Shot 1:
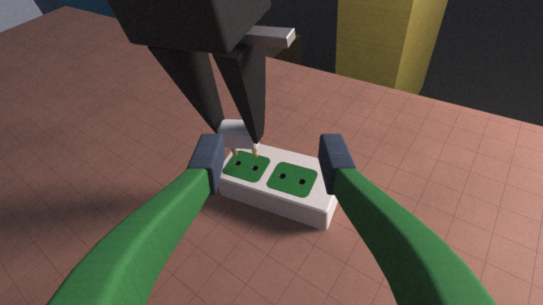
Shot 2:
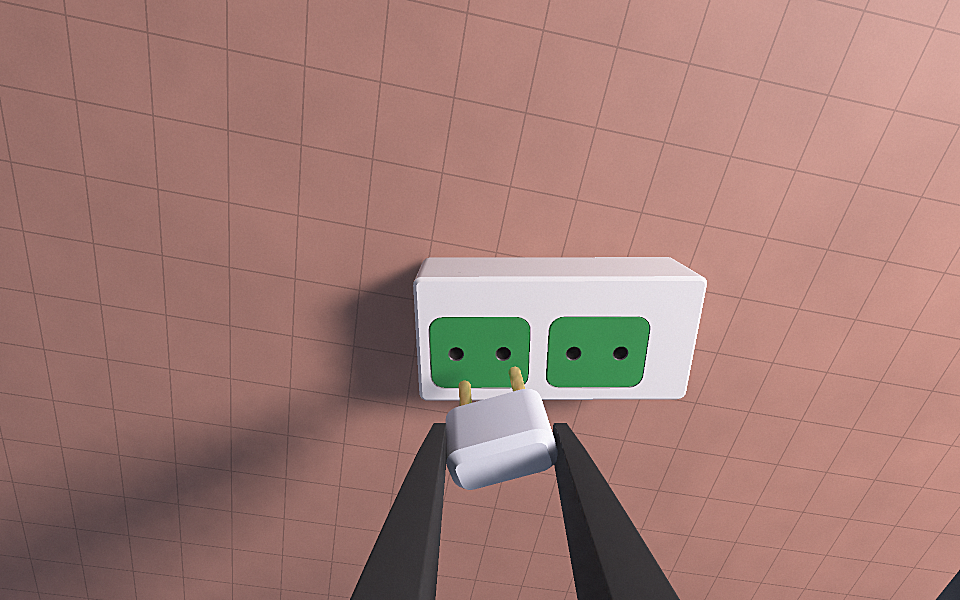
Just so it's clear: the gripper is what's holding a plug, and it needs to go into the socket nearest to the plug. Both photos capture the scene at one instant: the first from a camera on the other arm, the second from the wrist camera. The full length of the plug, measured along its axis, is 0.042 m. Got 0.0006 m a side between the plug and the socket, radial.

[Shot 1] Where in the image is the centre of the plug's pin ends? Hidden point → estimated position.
[245, 155]

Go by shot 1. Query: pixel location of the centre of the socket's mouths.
[246, 165]

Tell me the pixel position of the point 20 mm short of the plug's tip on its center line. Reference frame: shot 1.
[241, 141]

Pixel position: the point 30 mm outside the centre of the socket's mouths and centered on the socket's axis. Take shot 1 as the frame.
[239, 143]

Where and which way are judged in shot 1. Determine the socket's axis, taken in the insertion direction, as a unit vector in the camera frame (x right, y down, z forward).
[0.12, 0.68, 0.72]

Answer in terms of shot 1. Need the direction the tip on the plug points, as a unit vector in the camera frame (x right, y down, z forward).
[0.10, 0.59, 0.80]

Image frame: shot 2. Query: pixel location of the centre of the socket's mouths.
[479, 354]

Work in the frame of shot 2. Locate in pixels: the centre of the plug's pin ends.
[489, 377]

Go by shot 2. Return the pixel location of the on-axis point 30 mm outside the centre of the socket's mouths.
[480, 395]

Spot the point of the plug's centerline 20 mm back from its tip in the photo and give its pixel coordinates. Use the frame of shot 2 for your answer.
[495, 414]

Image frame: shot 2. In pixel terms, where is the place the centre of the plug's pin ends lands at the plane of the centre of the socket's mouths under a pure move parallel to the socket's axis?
[488, 356]

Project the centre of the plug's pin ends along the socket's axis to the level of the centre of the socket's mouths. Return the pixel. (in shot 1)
[248, 167]

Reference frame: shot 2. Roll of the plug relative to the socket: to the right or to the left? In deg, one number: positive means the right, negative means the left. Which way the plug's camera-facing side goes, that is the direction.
-16

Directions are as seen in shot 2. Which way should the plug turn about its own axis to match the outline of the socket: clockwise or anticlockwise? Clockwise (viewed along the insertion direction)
Clockwise

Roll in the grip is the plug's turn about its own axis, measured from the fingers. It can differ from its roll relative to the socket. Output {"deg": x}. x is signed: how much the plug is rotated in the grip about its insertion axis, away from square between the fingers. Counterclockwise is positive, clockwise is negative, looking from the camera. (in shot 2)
{"deg": 16}

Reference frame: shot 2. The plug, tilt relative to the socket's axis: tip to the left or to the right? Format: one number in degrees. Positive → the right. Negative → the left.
-4

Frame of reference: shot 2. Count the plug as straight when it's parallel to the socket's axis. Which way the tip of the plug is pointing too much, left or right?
It points too much to the left.

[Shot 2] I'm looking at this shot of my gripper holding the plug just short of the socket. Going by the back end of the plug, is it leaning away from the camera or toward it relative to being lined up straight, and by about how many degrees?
Away from the camera, 6°

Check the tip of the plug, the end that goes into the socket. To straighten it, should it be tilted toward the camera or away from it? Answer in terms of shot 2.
Away from it
